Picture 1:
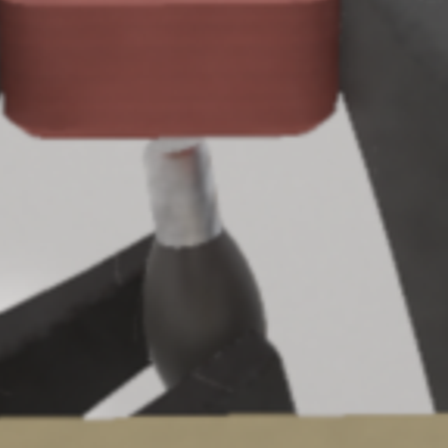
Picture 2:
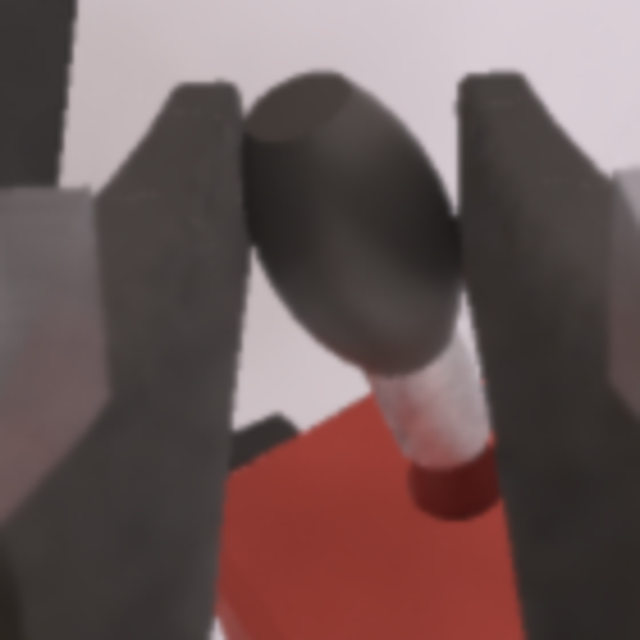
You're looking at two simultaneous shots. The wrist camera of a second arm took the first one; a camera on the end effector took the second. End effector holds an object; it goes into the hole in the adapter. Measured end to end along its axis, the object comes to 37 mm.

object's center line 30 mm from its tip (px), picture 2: (330, 176)
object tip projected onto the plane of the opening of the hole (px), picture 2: (461, 503)

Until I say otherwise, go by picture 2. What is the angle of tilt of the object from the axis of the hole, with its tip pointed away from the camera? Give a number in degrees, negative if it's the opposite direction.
-4.7
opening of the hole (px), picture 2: (457, 477)
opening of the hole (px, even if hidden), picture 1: (192, 68)
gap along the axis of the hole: 9.6 mm

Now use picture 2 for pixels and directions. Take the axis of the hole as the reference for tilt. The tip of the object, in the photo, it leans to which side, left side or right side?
right
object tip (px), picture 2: (449, 435)
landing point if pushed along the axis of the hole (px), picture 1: (173, 72)
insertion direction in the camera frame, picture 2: [0.15, 0.80, 0.58]
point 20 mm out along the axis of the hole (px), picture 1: (193, 210)
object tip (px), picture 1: (173, 142)

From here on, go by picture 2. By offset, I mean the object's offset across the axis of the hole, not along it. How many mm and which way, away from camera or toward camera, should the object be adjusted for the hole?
2.9 mm away from the camera.
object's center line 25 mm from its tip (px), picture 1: (206, 326)

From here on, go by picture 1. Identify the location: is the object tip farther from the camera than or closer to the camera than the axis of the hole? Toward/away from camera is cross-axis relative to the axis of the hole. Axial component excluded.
closer

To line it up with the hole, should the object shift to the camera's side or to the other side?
the other side
